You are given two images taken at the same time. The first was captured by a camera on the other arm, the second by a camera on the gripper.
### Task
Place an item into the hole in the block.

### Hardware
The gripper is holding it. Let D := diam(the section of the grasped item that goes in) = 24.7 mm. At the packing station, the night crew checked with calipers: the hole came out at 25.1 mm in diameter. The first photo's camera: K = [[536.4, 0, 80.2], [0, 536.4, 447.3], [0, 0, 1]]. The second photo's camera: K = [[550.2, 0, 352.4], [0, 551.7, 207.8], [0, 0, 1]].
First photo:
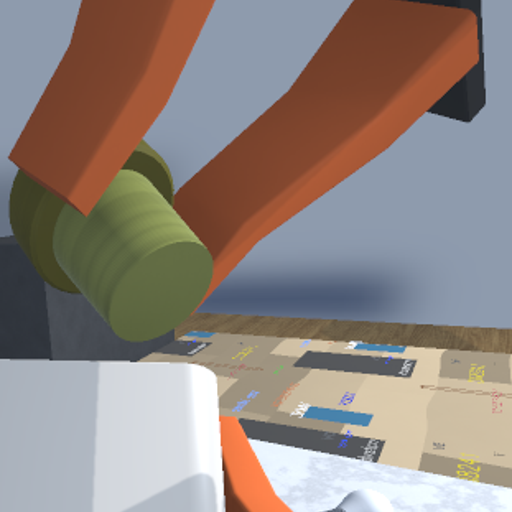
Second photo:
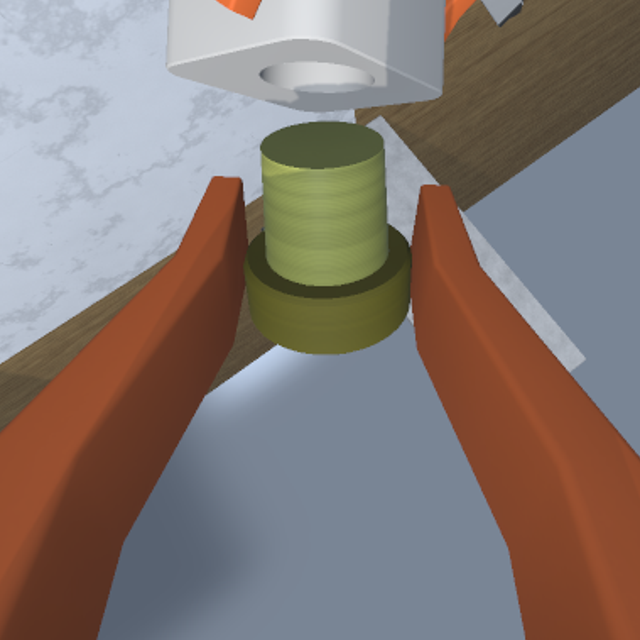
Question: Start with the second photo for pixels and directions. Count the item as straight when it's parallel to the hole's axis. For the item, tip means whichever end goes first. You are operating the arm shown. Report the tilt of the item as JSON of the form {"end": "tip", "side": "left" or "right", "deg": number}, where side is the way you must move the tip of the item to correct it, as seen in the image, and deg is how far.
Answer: {"end": "tip", "side": "right", "deg": 4.8}
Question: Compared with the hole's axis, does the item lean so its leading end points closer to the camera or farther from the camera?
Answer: Closer
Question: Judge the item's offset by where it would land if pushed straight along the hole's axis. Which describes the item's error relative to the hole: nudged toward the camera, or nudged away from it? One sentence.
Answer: It's nudged toward the camera.
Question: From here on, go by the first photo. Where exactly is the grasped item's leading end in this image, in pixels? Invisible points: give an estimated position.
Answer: [162, 295]
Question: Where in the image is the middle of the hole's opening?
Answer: [90, 399]
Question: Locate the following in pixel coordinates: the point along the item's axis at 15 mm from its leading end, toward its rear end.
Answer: [124, 250]
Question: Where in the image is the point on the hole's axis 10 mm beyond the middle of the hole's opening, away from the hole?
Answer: [90, 355]
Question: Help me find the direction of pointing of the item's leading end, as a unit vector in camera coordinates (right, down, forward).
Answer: [0.44, 0.75, -0.50]
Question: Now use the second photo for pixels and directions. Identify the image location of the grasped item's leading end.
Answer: [322, 142]
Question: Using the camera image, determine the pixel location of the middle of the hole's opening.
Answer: [317, 78]
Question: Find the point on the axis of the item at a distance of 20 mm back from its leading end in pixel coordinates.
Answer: [327, 235]
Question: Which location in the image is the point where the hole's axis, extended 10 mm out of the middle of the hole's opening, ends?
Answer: [315, 124]
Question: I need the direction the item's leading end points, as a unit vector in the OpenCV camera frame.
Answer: [-0.02, -0.87, -0.49]
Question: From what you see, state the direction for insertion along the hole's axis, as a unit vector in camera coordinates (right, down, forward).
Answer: [0.04, -1.00, 0.03]
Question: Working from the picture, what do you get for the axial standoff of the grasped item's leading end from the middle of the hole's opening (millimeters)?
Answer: 16.6
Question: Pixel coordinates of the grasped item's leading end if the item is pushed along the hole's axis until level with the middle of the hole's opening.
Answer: [325, 53]
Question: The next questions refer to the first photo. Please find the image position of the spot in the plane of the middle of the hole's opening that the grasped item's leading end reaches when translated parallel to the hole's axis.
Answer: [164, 374]
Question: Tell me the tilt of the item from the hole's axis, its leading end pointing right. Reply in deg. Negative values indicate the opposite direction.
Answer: 27.9
